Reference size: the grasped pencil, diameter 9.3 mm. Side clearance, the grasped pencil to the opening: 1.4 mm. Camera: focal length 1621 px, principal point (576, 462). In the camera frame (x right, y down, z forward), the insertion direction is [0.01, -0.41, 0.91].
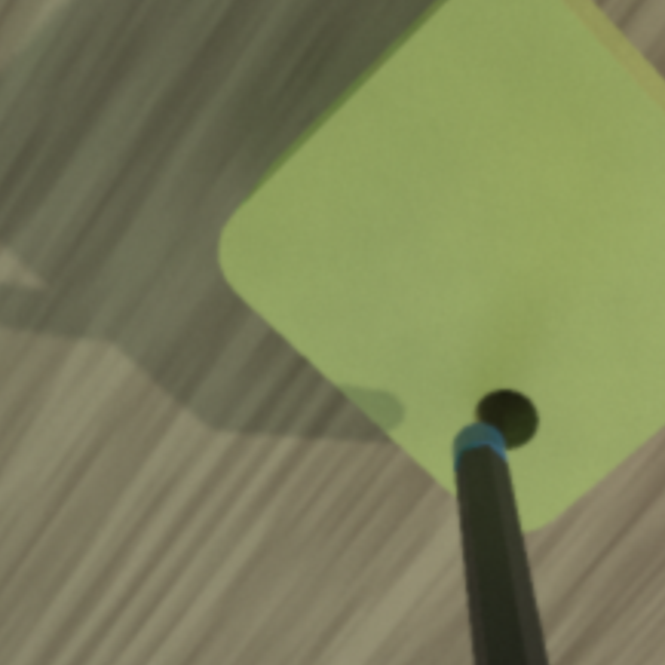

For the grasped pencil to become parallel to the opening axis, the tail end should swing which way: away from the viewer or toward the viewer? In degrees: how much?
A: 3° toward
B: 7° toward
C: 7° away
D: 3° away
C

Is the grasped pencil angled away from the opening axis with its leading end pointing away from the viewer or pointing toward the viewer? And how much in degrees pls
7° away

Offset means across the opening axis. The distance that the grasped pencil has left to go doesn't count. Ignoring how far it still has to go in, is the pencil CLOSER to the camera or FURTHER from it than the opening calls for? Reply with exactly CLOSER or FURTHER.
FURTHER

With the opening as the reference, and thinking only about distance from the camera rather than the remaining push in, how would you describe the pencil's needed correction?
Closer to the camera

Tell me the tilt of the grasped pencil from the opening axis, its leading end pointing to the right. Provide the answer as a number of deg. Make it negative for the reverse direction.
-5

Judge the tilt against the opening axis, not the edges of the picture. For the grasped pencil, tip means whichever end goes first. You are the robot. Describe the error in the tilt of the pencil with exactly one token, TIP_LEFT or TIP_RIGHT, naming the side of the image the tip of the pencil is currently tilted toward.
TIP_LEFT

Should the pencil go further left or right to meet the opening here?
right

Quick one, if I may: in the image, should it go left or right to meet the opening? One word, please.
right

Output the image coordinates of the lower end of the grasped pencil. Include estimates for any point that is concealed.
(478, 446)

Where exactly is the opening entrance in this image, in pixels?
(505, 419)

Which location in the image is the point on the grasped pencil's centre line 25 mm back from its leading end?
(484, 491)

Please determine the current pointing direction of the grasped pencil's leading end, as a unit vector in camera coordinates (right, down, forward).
[-0.10, -0.30, 0.95]

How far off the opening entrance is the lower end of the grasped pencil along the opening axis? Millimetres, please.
11.3 mm

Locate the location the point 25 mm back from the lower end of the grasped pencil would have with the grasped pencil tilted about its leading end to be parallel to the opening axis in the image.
(467, 507)

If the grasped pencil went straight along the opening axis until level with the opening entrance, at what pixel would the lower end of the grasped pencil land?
(482, 422)
